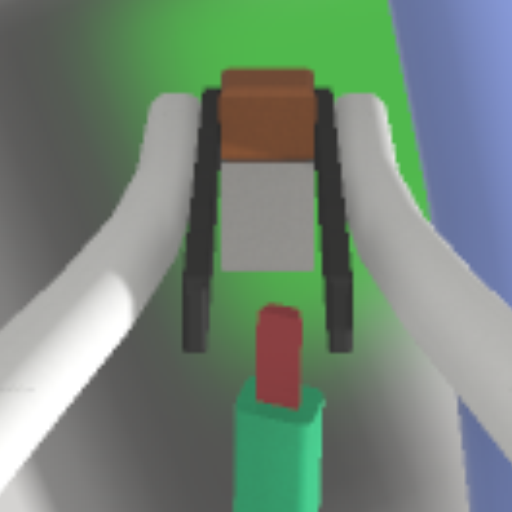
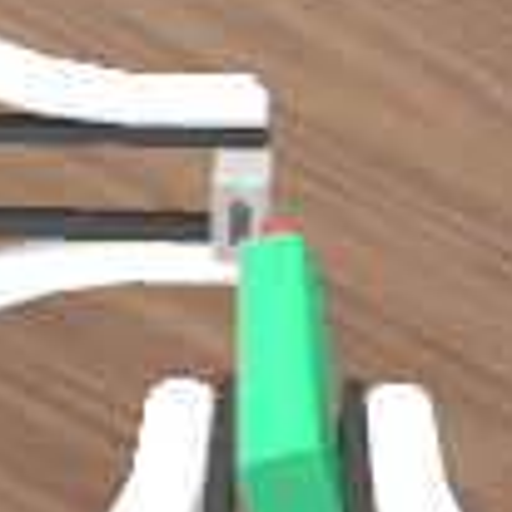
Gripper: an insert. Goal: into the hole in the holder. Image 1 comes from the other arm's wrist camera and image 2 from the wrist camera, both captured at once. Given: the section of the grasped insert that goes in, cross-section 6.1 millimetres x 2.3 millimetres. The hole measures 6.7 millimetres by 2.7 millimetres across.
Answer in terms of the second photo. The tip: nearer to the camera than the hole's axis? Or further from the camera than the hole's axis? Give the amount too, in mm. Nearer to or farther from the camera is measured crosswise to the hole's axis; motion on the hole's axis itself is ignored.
2 mm nearer

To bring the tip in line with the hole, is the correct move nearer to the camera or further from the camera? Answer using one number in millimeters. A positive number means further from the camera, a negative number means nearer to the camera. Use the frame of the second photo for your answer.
2

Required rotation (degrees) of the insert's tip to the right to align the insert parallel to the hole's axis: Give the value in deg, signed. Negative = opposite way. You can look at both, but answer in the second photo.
2

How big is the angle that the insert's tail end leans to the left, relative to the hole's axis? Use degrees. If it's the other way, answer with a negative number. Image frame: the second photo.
-2

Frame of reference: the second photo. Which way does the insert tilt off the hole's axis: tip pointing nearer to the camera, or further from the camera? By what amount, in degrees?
1° nearer

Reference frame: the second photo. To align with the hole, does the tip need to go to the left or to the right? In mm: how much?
5 mm left

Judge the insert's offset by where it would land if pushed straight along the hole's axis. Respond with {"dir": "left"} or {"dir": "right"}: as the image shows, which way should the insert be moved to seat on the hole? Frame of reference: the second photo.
{"dir": "left"}

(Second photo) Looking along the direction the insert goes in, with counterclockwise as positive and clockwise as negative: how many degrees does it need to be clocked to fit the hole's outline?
-17°

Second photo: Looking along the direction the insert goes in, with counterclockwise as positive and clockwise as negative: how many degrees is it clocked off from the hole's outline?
17°
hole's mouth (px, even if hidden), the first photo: (267, 256)
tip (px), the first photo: (282, 310)
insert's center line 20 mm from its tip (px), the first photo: (278, 440)
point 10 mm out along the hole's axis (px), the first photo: (267, 327)
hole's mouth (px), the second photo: (239, 222)
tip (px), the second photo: (277, 236)
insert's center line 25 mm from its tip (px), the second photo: (281, 317)
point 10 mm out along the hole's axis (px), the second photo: (237, 248)
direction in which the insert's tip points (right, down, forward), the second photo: [-0.03, -0.22, 0.97]
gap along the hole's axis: 11 mm
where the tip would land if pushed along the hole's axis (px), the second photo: (278, 209)
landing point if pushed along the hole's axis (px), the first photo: (282, 235)
